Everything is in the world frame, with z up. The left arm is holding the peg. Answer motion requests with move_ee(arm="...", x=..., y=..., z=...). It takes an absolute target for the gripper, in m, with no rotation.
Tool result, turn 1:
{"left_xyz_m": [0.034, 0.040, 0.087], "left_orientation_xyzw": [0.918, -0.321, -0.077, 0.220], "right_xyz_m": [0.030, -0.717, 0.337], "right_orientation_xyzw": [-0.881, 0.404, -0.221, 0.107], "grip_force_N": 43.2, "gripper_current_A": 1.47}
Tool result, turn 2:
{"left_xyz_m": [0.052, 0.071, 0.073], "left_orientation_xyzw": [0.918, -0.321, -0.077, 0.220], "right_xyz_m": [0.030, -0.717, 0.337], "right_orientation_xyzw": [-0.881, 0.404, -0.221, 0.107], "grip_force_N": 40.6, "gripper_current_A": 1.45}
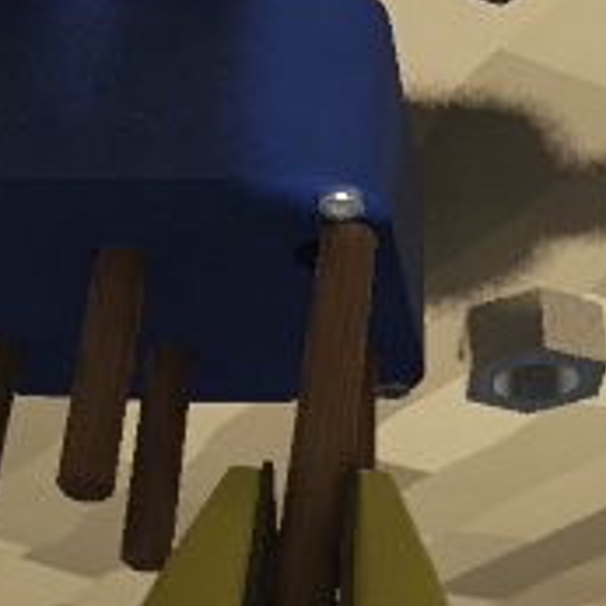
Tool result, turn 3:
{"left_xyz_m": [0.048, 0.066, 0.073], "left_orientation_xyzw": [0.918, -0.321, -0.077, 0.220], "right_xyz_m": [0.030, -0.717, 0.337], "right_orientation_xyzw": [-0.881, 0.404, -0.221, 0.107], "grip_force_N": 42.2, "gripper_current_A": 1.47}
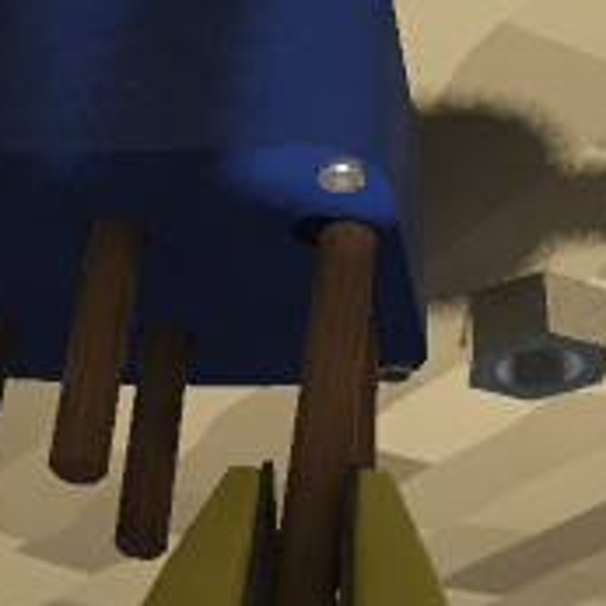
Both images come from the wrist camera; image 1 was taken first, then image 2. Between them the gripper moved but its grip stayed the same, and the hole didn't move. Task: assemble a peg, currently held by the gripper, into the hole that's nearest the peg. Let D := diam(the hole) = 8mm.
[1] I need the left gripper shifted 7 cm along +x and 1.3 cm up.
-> move_ee(arm="left", x=0.118, y=0.066, z=0.086)

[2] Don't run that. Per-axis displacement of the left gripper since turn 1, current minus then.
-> [0.014, 0.026, -0.014]

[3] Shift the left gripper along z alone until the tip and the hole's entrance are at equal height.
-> move_ee(arm="left", x=0.048, y=0.066, z=0.073)
